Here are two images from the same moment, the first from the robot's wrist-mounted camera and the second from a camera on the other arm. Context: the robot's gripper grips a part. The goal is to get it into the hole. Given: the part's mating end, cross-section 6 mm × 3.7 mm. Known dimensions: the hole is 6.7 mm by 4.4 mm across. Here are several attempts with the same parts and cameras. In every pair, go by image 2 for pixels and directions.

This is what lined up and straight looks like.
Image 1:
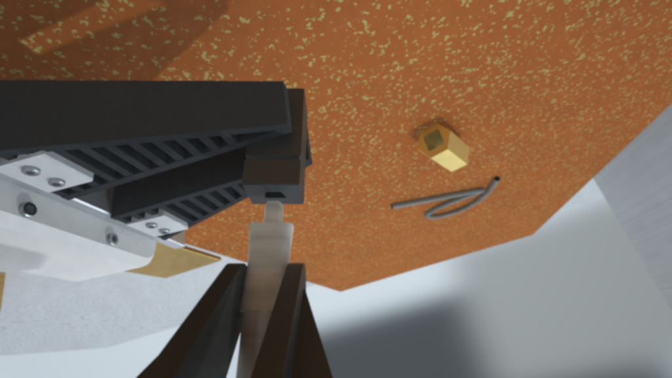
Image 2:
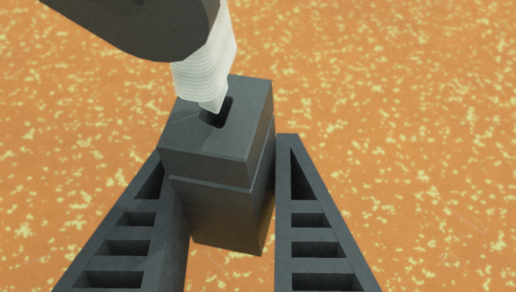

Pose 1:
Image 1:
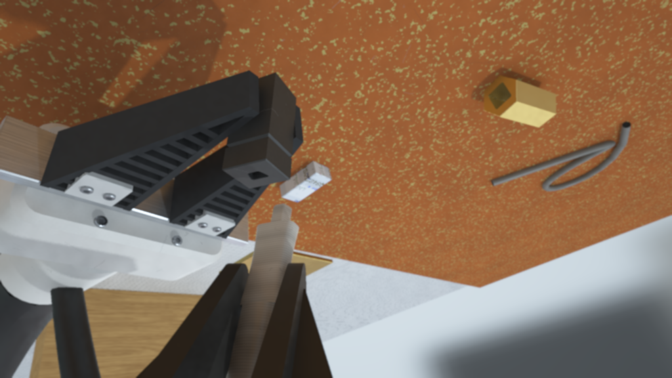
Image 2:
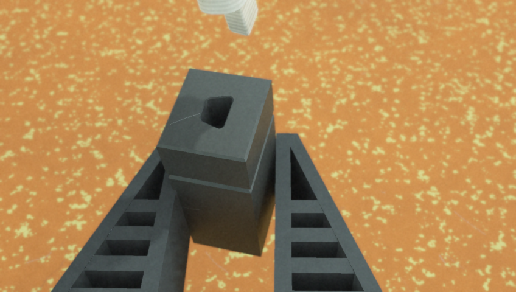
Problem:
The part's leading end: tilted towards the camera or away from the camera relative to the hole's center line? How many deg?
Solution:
4° towards

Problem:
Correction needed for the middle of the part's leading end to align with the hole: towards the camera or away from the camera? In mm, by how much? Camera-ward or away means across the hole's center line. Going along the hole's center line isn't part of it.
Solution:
6.6 mm towards

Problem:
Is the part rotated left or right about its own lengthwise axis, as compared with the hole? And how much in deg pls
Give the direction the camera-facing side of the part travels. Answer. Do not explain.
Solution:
0°

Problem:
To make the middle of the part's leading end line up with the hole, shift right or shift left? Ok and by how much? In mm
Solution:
6.7 mm left

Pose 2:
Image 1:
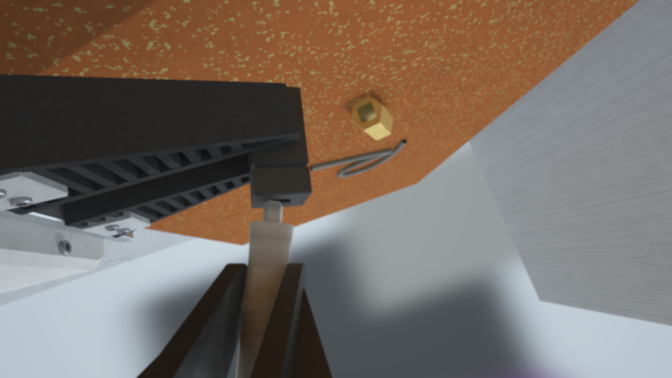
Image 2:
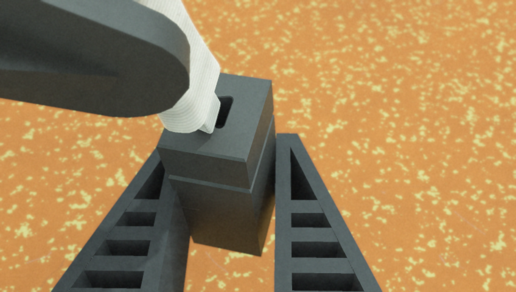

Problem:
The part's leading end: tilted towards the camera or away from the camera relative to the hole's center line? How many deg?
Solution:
5° away

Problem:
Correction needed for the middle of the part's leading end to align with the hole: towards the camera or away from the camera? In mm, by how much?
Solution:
1.8 mm away

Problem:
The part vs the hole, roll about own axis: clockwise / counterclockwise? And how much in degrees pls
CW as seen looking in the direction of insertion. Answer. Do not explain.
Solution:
0°

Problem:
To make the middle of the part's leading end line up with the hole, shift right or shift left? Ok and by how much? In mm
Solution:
1.6 mm right
